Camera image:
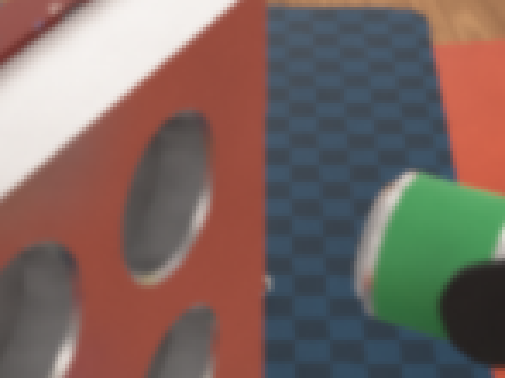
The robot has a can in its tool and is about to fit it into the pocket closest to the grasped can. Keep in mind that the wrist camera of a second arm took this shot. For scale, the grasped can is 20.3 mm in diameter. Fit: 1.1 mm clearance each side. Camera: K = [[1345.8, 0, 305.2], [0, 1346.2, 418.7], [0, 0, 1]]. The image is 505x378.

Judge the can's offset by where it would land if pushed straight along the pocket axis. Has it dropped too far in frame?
No
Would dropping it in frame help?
Yes
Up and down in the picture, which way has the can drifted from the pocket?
Up
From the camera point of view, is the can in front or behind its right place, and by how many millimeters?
Behind, 10.7 mm
